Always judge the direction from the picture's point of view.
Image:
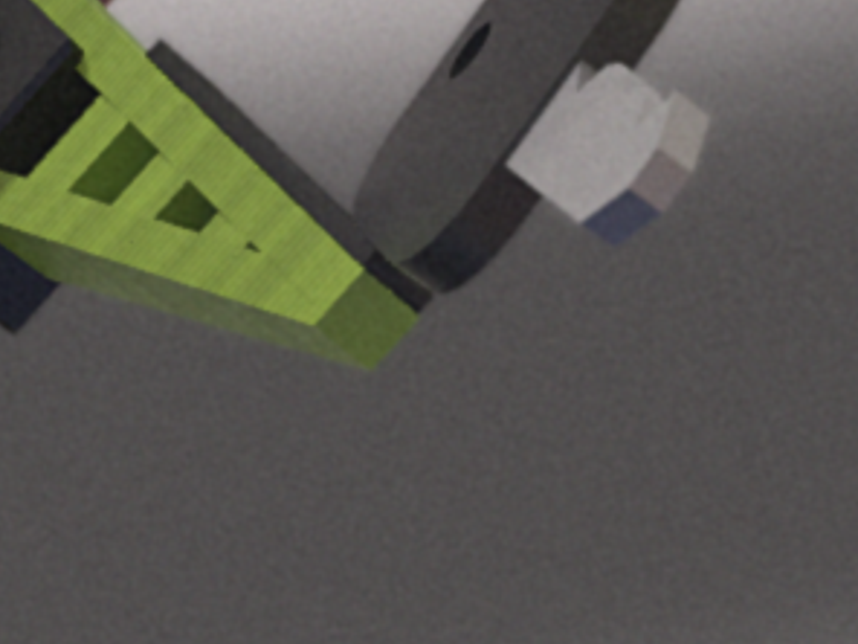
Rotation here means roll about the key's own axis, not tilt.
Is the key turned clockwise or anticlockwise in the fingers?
anticlockwise
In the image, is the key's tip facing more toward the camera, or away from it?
toward
